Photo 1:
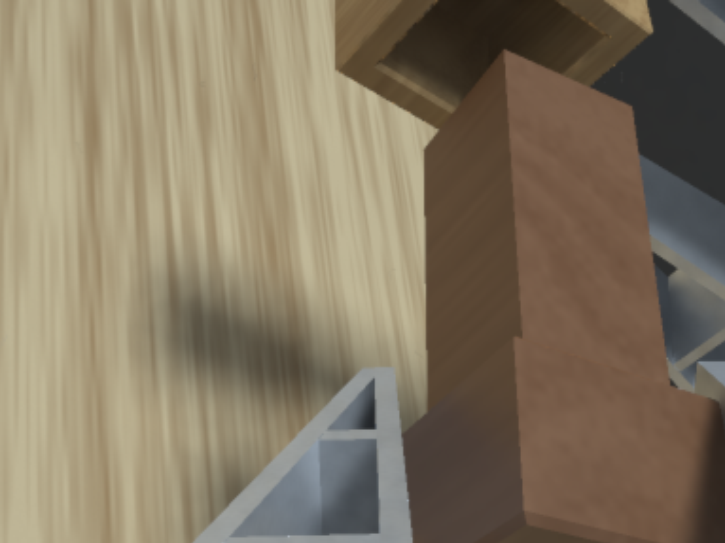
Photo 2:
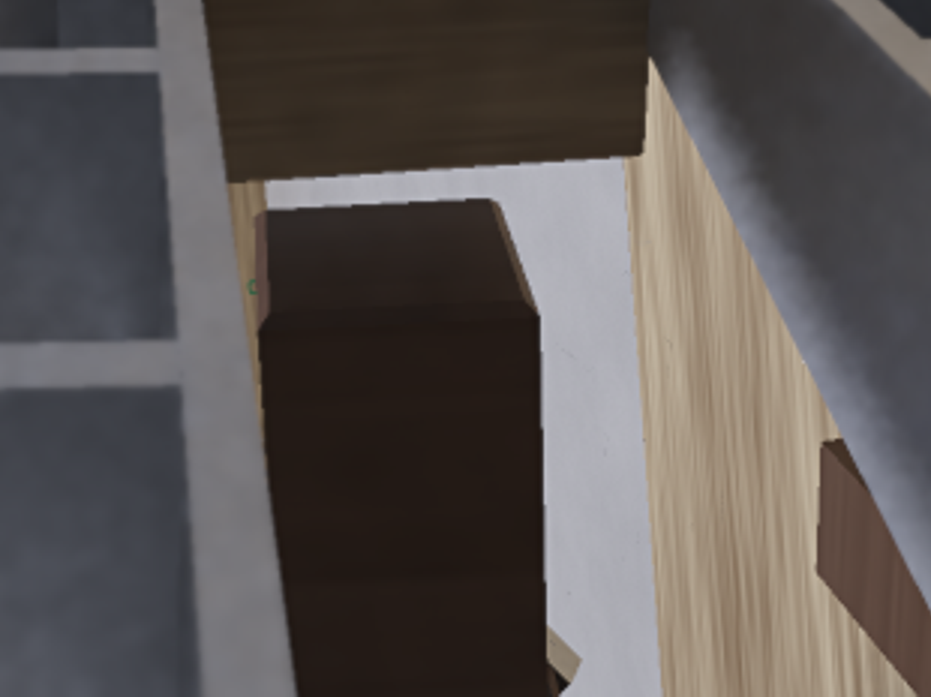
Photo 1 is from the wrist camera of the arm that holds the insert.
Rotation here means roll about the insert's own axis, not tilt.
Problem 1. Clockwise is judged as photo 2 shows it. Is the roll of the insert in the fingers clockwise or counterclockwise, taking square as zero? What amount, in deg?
27.8 degrees counterclockwise
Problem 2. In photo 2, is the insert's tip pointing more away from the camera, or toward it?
Toward
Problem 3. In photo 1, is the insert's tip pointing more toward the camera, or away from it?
Away
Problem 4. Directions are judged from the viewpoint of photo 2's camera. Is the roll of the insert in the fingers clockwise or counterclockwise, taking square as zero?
Counterclockwise
